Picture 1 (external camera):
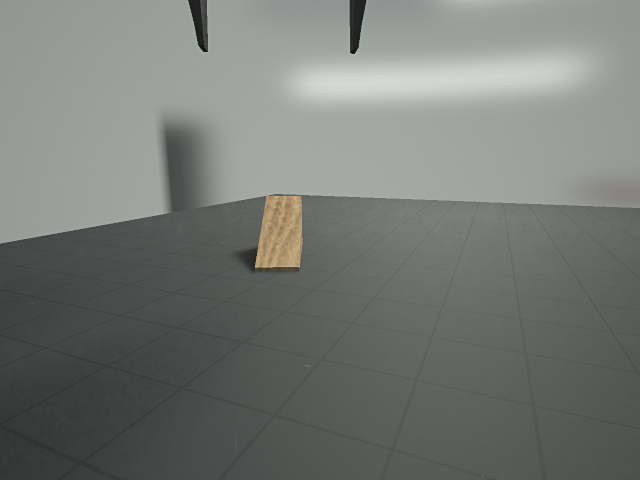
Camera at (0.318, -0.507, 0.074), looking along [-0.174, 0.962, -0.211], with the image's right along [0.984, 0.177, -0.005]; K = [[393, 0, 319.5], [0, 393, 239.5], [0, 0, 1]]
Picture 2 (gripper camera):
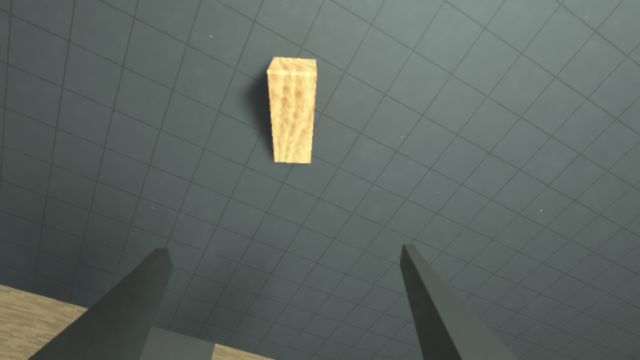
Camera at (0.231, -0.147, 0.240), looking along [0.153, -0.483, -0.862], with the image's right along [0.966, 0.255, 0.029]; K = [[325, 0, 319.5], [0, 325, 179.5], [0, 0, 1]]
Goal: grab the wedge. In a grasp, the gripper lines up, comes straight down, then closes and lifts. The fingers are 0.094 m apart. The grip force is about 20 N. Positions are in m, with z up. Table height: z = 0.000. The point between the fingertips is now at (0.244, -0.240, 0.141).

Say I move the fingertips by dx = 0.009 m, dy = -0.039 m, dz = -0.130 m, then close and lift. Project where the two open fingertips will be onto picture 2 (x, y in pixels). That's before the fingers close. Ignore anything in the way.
(239, 179) and (355, 178)

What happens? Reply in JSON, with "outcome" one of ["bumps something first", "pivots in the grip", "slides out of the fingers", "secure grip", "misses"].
{"outcome": "misses"}

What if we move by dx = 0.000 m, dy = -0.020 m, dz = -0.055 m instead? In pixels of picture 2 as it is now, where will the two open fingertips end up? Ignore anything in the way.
(203, 214) and (365, 212)

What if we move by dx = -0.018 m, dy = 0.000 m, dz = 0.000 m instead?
(122, 249) and (359, 245)
